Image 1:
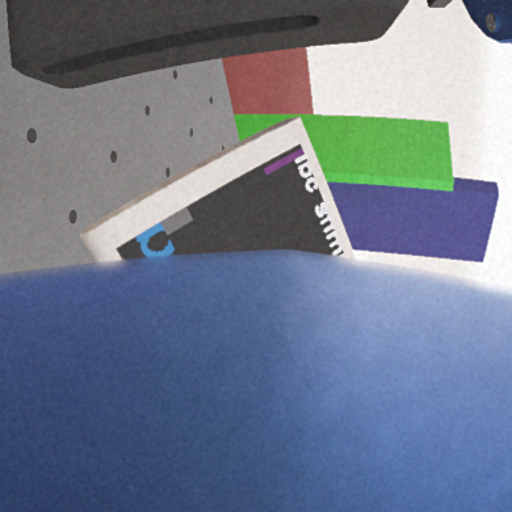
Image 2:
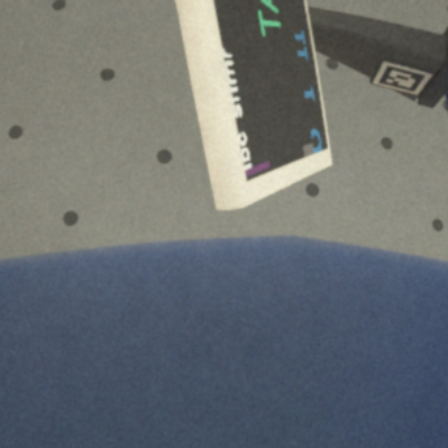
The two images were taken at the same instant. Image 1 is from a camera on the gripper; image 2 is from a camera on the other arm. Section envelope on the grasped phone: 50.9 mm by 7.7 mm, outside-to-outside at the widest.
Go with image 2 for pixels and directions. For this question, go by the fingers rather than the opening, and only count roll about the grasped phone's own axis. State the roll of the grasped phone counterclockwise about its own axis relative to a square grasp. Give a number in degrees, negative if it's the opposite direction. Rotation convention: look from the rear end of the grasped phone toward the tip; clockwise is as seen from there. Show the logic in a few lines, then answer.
Across its tip, its midline runs from [269, 183] to [296, 182]
Square in the fingers, that would run from [267, 185] to [297, 180]
So it's rolled about 36° clockwise
Answer: -36
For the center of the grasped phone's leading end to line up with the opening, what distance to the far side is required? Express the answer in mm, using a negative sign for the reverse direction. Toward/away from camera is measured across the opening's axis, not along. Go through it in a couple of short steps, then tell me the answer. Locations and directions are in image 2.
Image 2: tip at [282, 183], opening at [305, 279]
Image 1: tip at [195, 167], opening at [174, 41]
Let g be the gap along the axis, d the offset away from image 2's camera, and s the offset to the right in image 2
s ≈ -6.8 mm
In image 2 it looks 23.6 mm out along the axis: 1.0 g + 0.08 d = 23.6
In image 1 it looks 0.6 mm across the axis (right is positive): -0.99 d - 0.11 s = 0.6
Solving: g = 23.6 mm, d = 0.1 mm
Answer: -0.1
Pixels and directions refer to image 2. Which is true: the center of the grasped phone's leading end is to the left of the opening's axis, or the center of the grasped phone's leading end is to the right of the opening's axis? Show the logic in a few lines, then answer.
Tip at [282, 183], opening at [305, 279]
Gap along the axis ≈ 23.6 mm
Pushed straight in, it lands at [277, 277]
Its miss has a component of 27.6 px left
Scale that way ≈ 4.03 px/mm
Offset = 27.6 / 4.03 = 6.8 mm
Answer: left
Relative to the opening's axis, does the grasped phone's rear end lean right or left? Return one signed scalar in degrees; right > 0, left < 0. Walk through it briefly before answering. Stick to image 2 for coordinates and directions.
Tip at [282, 183]
30 mm back along its center line: [262, 63]
If it were straight, that would be at [288, 68]
The difference has a component of 24.3 px left
At about 4.1 px/mm, that's 24.3 / 4.1 = 5.9 mm
Its rear end leans asin(5.9 / 30) = 11° that way, so its tip points right
Answer: -11
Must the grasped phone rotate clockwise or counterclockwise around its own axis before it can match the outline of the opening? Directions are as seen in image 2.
counterclockwise
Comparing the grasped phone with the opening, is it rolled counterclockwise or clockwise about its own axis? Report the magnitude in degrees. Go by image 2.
clockwise, 31°
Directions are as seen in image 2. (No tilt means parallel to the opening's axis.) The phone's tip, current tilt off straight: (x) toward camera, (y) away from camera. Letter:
y
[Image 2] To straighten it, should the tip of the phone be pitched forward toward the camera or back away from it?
The tip should be pitched forward toward the camera.
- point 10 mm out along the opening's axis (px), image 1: [181, 93]
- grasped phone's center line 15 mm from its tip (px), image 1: [227, 234]
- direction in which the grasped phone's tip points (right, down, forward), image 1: [-0.40, -0.80, -0.44]
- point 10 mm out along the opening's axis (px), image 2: [307, 239]
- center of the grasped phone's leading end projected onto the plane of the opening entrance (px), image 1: [178, 51]
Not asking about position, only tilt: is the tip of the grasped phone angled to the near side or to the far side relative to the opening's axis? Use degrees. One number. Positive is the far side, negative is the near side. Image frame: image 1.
-10
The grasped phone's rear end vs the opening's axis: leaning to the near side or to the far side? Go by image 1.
far side
